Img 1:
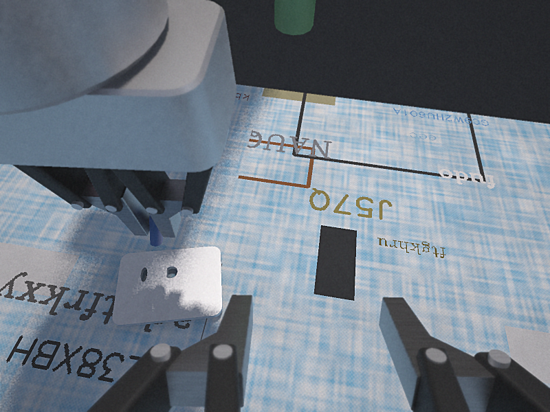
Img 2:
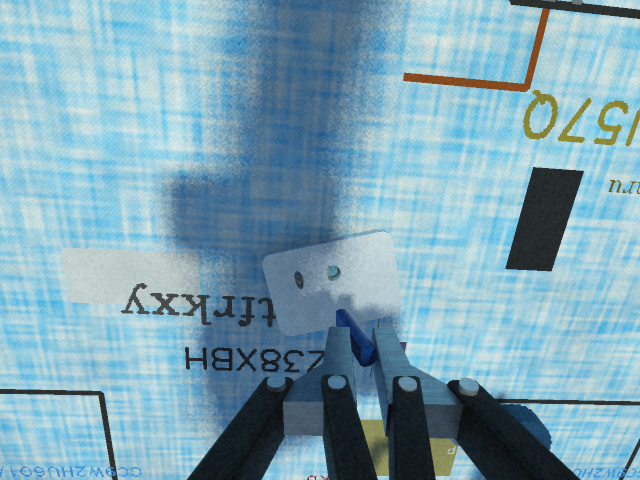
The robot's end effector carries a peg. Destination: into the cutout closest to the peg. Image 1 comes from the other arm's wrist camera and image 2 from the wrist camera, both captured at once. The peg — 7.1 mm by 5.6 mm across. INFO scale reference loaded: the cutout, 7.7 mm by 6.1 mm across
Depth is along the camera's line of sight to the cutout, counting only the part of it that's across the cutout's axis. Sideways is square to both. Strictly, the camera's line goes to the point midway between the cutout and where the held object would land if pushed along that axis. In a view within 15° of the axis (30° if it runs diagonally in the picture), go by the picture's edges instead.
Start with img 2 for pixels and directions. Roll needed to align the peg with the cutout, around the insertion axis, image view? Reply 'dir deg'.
ccw 12
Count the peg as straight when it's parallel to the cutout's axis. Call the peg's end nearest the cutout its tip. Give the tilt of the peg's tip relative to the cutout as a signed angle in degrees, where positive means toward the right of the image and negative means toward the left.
-12°
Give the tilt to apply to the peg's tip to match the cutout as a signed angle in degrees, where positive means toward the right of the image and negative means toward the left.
+12°
